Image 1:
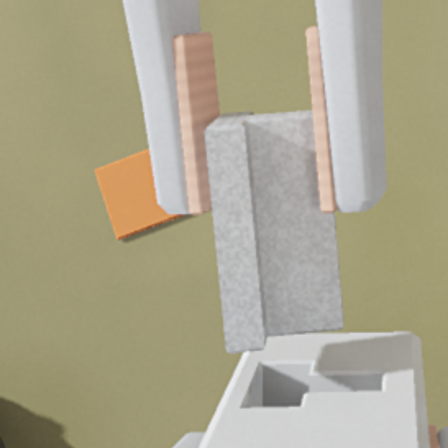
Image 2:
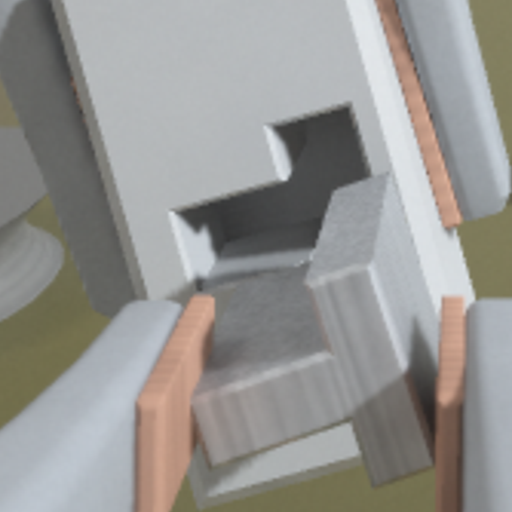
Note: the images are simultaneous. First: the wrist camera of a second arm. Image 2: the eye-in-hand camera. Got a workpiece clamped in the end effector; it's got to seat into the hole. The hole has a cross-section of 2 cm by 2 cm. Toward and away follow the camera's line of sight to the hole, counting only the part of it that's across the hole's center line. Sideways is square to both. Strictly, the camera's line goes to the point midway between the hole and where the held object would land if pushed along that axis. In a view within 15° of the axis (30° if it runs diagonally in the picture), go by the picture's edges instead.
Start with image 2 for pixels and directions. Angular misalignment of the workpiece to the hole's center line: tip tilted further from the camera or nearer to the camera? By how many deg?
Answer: Further, 4.3°

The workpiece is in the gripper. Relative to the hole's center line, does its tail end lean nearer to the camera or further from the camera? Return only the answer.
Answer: Nearer

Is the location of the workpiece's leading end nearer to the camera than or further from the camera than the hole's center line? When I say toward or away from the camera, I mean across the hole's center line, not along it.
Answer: Further

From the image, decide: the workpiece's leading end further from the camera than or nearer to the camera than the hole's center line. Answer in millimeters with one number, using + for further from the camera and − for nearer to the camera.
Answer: 0.9

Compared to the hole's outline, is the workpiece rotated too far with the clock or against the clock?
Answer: against

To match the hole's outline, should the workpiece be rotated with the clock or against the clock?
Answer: with
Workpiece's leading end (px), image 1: (288, 330)
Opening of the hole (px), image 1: (318, 381)
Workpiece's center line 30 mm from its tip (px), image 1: (271, 144)
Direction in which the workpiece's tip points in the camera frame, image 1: [0.07, 0.99, 0.13]
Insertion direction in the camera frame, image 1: [0.01, 1.00, 0.08]
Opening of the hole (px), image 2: (279, 227)
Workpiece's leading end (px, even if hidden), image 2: (332, 283)
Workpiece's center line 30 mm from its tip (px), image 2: (306, 382)
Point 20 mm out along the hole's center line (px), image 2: (246, 293)
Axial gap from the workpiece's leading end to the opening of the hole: 6.7 mm
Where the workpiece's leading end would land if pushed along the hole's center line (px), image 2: (340, 262)
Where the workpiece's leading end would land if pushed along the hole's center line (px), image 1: (289, 370)

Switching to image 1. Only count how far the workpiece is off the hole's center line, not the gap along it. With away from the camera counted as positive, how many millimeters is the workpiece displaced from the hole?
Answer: 5.6 mm

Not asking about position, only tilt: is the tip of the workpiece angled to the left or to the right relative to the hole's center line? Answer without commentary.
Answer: Right

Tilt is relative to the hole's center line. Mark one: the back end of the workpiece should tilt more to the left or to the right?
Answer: right
